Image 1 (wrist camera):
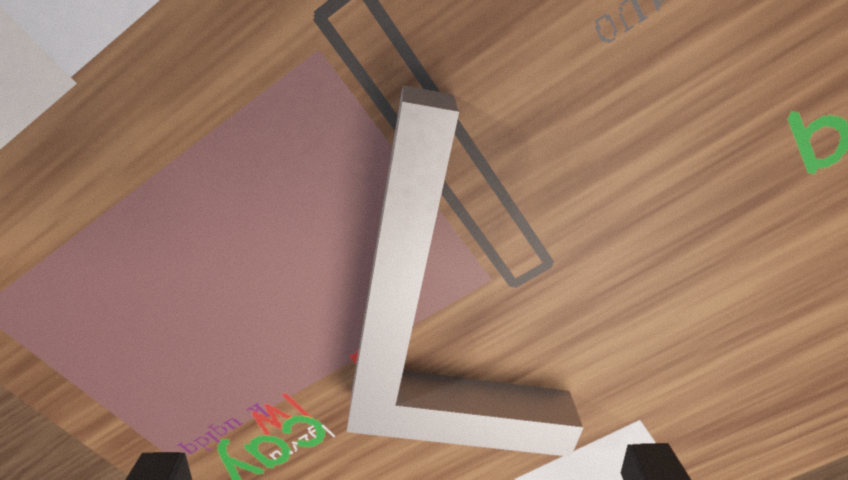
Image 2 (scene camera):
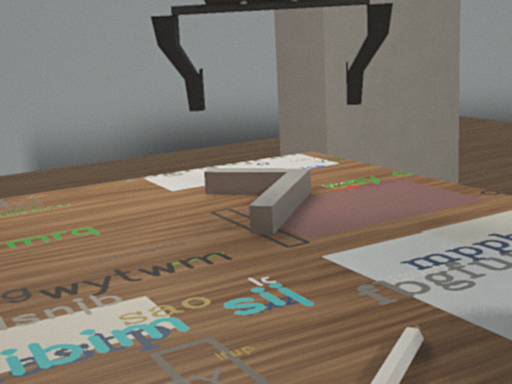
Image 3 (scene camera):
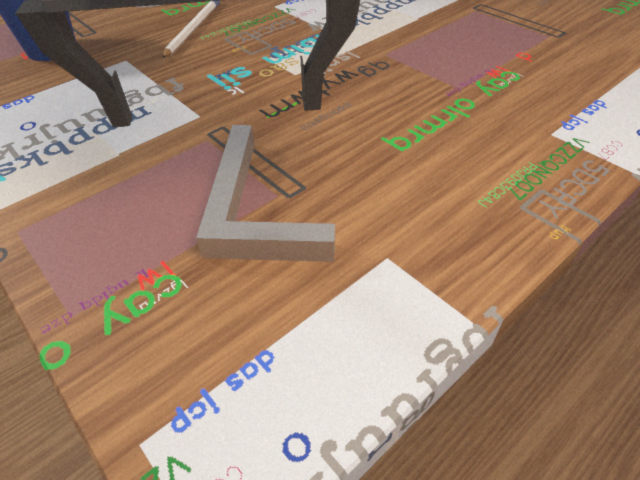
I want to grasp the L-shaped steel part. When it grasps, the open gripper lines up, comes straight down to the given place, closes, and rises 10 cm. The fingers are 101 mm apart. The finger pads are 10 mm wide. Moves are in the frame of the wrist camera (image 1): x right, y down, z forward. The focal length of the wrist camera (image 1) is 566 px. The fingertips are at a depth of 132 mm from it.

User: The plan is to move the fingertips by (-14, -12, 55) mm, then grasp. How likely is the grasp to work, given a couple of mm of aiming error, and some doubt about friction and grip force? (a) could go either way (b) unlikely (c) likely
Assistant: a
